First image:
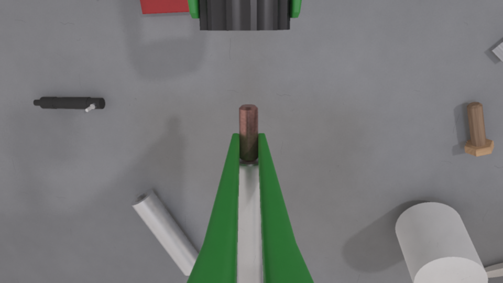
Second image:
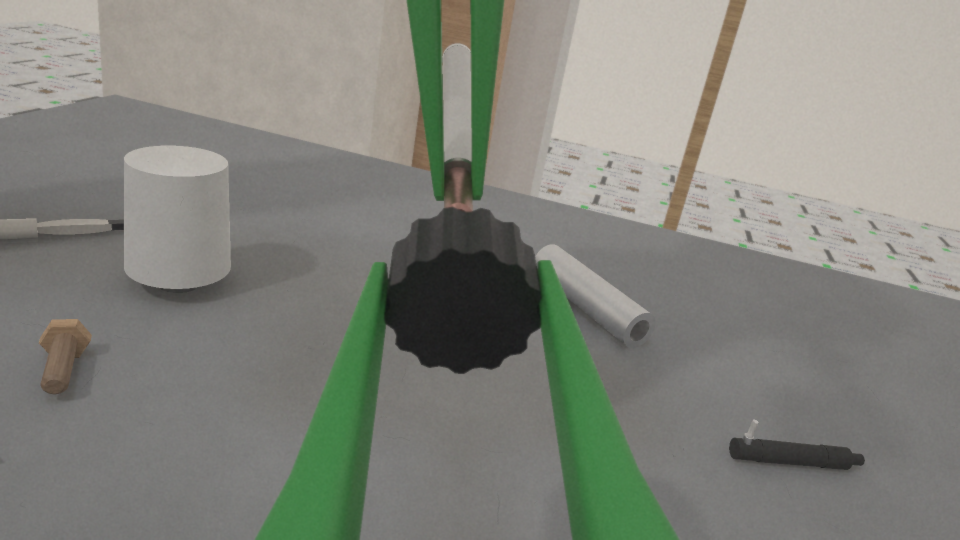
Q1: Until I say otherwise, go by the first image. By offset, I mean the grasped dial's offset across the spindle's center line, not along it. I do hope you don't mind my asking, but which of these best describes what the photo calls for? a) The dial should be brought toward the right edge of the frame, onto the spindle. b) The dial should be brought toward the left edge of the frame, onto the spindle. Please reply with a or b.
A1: a
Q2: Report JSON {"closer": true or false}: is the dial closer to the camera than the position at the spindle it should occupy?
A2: {"closer": true}
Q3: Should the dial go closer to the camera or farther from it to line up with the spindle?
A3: Farther
